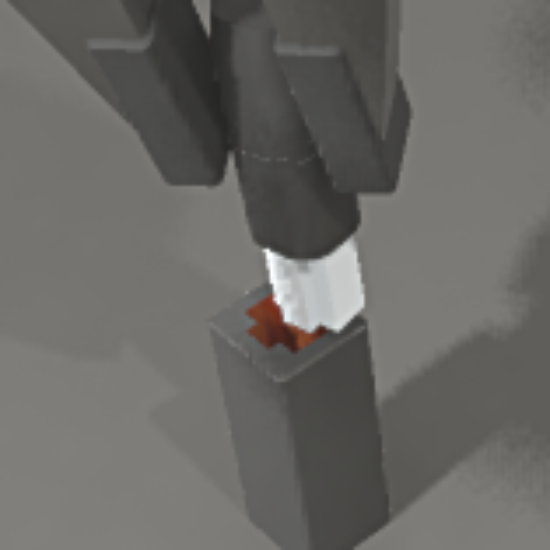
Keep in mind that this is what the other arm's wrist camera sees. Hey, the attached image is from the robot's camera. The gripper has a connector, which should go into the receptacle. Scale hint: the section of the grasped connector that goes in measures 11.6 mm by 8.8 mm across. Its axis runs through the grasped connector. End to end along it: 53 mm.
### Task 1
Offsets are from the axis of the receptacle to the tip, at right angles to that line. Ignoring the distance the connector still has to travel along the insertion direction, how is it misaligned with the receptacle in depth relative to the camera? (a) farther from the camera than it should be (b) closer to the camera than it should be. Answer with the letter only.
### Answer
a
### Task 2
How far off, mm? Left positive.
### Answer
-5.2 mm
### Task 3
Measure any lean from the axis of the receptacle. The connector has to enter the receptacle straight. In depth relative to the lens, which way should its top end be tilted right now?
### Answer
Toward the lens
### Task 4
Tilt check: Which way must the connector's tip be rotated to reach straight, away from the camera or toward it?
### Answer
The tip must be rotated 3° away from the camera.
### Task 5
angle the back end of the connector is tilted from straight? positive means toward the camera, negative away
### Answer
-3°
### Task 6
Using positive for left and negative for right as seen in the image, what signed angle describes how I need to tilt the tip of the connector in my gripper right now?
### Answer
2°
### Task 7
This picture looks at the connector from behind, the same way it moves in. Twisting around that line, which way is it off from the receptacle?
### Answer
Counterclockwise.
